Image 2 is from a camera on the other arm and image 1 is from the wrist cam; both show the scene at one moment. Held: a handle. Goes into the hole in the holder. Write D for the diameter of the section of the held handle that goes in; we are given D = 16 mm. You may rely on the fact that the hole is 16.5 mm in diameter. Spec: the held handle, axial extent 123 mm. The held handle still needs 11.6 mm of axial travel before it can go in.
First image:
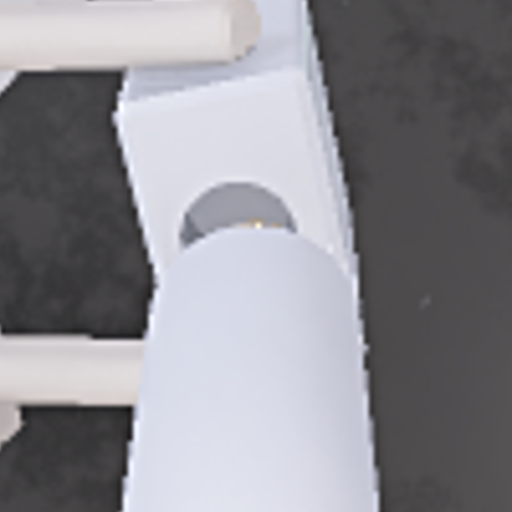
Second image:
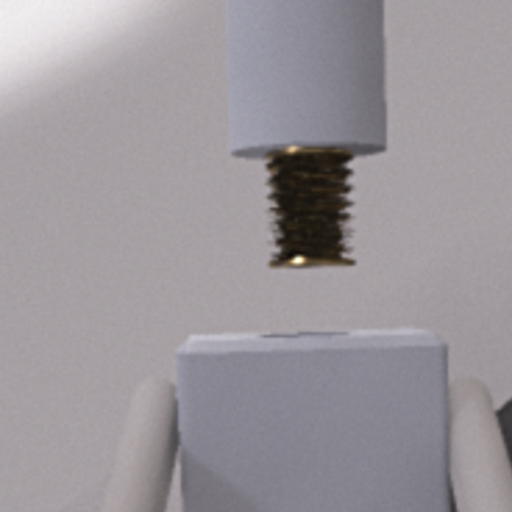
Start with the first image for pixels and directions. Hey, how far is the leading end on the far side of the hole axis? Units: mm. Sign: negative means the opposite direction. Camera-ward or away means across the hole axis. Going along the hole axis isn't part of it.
+1
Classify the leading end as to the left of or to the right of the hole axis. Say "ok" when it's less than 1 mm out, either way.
right
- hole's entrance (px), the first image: (238, 238)
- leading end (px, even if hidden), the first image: (255, 274)
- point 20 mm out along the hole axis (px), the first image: (236, 285)
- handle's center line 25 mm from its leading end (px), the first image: (254, 339)
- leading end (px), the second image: (311, 267)
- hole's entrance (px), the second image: (304, 334)
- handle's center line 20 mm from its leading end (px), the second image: (308, 150)
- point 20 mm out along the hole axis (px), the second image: (300, 218)
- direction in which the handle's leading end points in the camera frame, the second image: [0.03, 0.99, 0.11]
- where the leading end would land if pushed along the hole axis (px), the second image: (313, 333)
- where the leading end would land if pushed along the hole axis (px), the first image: (256, 247)
